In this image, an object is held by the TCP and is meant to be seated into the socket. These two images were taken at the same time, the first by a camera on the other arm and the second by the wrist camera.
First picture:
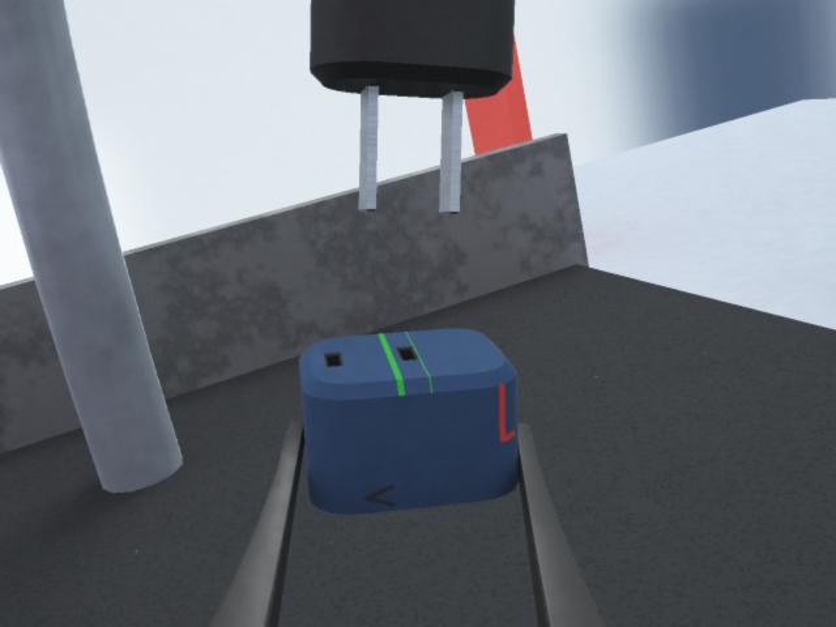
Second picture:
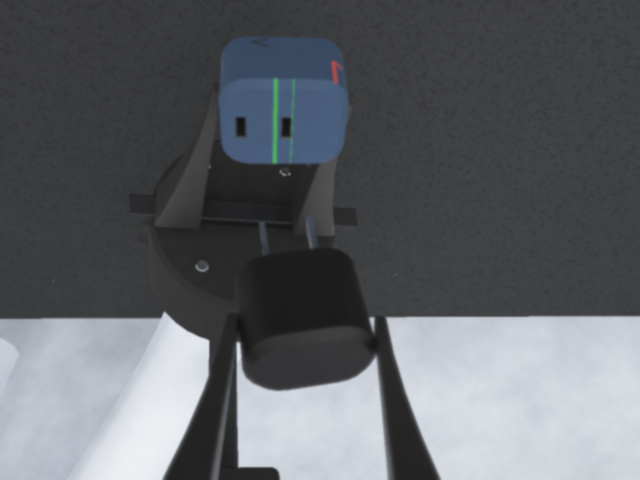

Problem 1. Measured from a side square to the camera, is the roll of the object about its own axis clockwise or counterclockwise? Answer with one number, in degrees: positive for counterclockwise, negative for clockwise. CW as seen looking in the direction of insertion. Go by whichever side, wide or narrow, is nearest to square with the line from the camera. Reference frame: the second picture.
-4

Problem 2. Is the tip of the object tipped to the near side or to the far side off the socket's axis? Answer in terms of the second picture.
far side

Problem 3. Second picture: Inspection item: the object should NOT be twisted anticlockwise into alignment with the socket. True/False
True

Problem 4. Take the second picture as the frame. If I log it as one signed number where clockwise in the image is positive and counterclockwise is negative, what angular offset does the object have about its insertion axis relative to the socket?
-5°

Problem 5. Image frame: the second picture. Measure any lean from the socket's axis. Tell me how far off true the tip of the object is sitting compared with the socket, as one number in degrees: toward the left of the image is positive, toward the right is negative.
5°

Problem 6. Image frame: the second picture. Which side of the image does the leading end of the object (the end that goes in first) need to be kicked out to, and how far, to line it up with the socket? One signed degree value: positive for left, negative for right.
-5°

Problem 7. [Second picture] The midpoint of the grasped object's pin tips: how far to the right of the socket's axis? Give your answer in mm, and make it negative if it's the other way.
5.5

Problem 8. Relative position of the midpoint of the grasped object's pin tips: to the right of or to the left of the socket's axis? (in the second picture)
right

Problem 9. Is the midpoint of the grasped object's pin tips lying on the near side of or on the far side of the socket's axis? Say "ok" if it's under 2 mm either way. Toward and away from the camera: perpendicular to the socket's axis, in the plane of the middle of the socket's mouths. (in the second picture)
far side

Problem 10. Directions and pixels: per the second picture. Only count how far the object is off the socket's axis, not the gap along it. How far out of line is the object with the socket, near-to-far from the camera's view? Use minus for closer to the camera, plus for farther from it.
+12.8 mm
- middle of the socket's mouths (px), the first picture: (370, 356)
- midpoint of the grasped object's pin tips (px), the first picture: (408, 213)
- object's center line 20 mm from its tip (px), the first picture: (411, 78)
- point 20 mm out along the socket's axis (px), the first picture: (364, 240)
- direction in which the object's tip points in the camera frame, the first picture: [-0.02, 1.00, 0.09]
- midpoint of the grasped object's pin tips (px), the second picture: (285, 226)
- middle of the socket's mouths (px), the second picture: (263, 128)
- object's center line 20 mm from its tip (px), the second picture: (295, 277)
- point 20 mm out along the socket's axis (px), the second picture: (264, 178)
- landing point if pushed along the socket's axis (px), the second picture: (283, 161)
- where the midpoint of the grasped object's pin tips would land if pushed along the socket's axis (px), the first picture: (415, 376)
